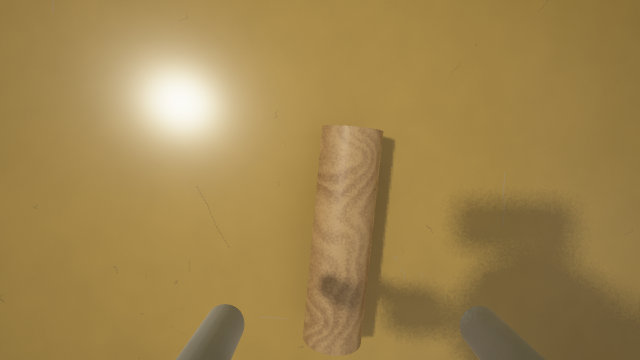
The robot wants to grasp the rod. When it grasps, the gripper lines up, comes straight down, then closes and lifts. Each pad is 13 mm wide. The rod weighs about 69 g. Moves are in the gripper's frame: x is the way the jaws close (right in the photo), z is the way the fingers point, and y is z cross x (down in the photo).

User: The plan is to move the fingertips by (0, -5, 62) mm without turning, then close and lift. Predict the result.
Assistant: The fingers miss it, and close on air.

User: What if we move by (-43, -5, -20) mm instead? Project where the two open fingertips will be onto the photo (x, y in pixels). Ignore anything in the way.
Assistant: (65, 340) and (327, 342)
